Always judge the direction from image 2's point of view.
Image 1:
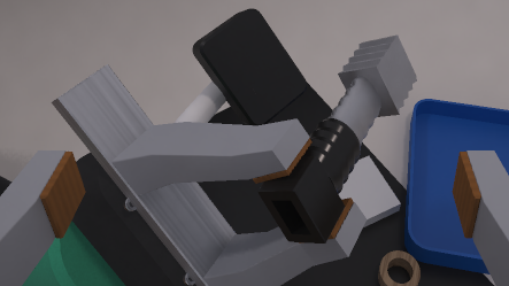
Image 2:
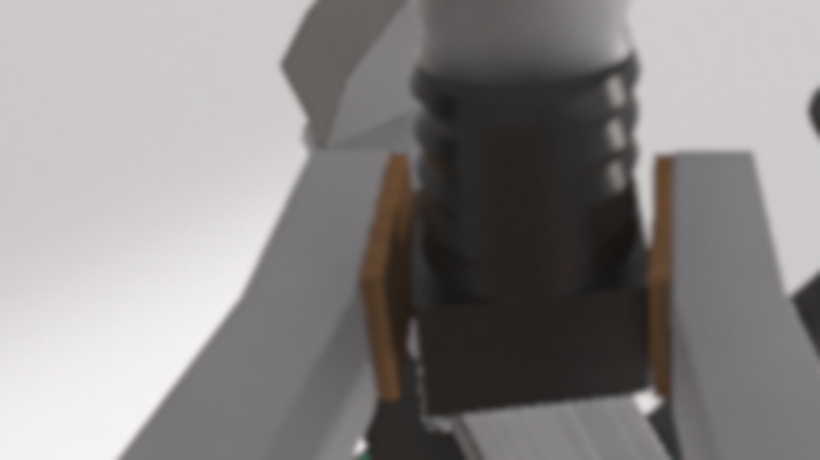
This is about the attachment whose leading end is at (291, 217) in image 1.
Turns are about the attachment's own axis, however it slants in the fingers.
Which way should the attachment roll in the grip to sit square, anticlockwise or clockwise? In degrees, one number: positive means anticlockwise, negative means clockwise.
-9
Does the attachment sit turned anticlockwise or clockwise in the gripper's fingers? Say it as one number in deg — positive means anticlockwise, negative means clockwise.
+9
